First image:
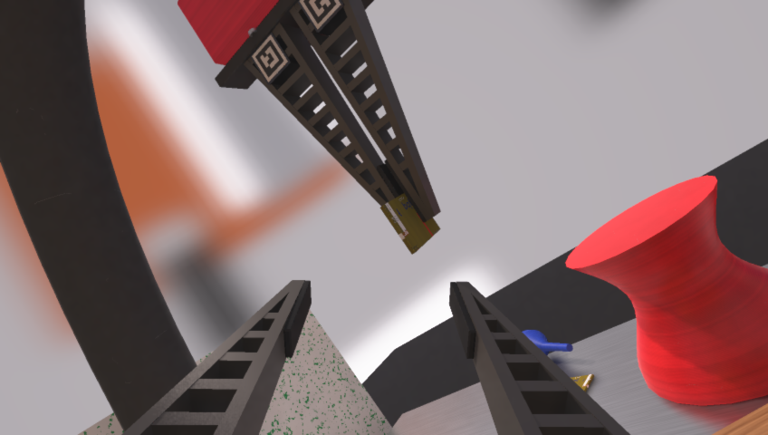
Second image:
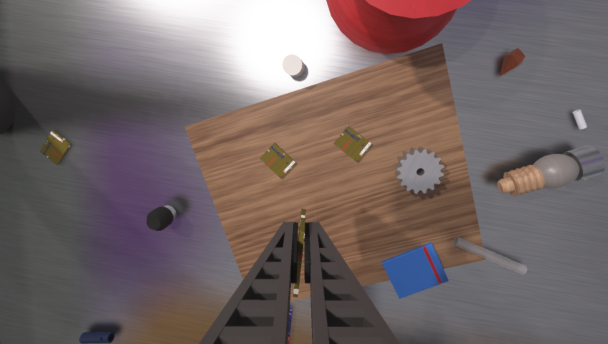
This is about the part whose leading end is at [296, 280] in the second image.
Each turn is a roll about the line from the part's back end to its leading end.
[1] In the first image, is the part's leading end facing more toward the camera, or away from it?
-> toward

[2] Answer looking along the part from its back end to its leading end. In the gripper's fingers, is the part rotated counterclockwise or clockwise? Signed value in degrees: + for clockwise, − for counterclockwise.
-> 1

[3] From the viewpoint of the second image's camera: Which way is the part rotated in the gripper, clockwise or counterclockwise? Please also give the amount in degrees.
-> clockwise, 1°
